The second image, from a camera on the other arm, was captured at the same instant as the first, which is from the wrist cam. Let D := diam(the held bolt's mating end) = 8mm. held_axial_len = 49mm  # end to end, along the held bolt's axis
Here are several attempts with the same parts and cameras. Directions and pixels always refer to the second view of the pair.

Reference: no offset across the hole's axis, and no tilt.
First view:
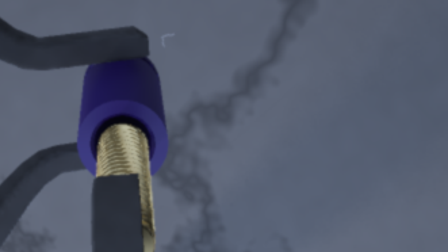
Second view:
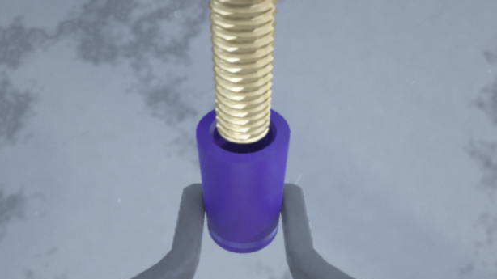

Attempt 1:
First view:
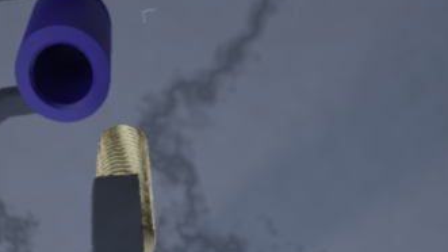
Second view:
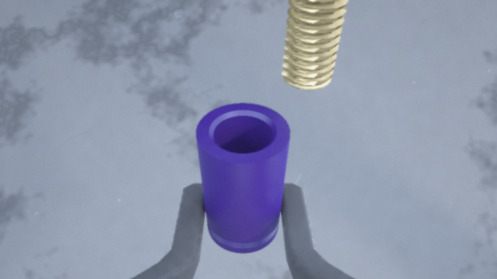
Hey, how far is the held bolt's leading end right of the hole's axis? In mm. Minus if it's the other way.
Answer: 9.1
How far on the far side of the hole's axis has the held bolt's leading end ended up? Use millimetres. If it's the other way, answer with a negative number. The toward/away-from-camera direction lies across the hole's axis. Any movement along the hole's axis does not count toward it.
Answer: 9.2
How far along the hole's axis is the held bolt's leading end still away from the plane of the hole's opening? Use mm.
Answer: 4.0 mm

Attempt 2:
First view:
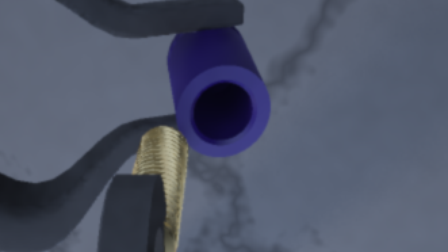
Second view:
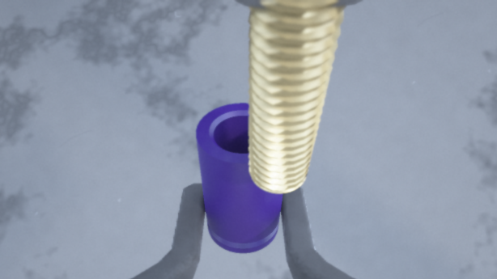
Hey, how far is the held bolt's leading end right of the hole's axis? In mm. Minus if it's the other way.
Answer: 5.3
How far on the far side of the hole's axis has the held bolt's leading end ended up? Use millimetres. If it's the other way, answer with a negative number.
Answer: -9.1
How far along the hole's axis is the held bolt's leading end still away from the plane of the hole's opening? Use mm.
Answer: 0.7 mm

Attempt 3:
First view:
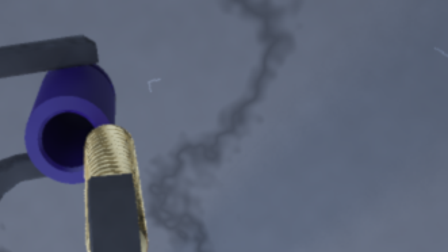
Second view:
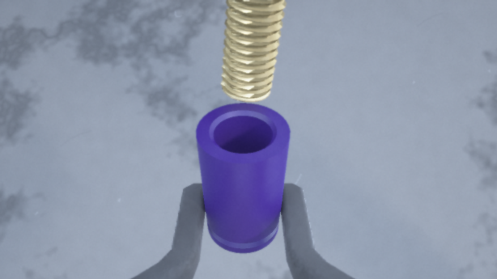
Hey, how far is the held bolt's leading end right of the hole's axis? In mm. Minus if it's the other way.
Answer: 0.4
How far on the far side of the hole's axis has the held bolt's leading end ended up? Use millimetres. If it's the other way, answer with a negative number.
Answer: 6.4
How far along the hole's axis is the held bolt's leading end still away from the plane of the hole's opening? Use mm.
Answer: 3.0 mm
